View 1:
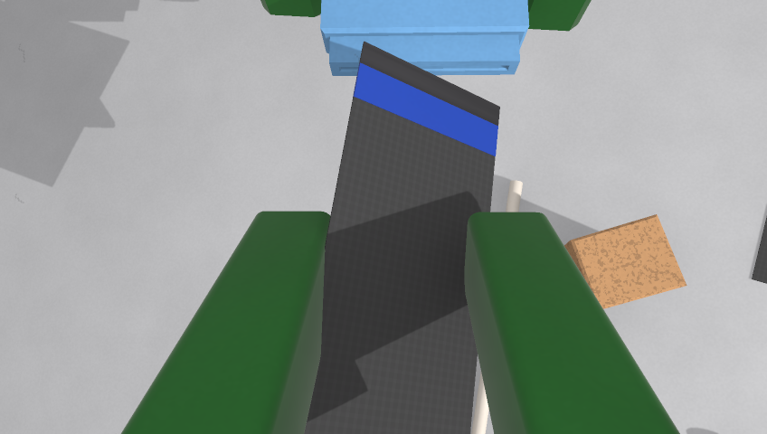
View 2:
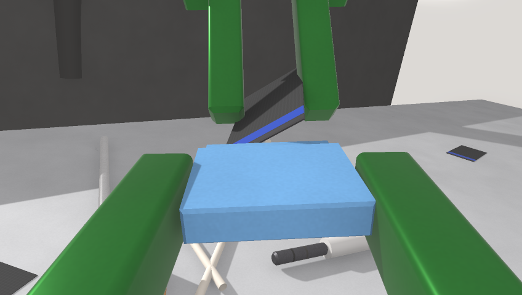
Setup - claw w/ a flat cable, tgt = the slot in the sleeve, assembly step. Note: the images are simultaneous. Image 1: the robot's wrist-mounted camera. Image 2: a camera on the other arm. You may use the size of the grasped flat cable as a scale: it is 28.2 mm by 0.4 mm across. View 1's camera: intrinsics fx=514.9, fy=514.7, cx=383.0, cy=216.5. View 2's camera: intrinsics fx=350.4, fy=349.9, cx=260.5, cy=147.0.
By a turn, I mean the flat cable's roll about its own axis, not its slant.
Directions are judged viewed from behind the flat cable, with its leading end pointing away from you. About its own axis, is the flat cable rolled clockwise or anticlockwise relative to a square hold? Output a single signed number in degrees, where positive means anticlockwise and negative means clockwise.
-31
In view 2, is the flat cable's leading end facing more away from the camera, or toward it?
Toward
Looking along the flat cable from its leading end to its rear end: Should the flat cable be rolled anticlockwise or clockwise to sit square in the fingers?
Clockwise
